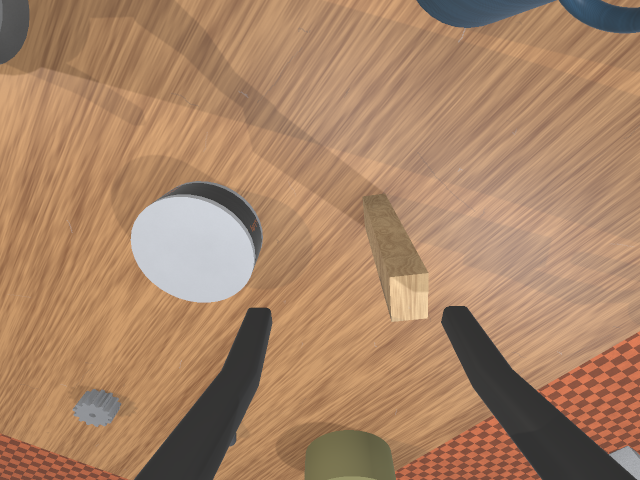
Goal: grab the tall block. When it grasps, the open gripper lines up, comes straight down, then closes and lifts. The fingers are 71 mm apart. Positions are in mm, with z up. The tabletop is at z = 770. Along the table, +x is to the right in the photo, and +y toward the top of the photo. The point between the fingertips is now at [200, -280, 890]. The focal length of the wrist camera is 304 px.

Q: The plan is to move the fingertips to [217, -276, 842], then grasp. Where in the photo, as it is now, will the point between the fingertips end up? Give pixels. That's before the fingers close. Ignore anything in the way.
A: [379, 252]

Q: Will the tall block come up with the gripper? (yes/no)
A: yes

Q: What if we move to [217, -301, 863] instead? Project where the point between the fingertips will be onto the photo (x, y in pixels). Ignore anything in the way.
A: [380, 313]

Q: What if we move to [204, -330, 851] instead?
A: [351, 336]

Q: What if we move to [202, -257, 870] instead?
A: [359, 245]
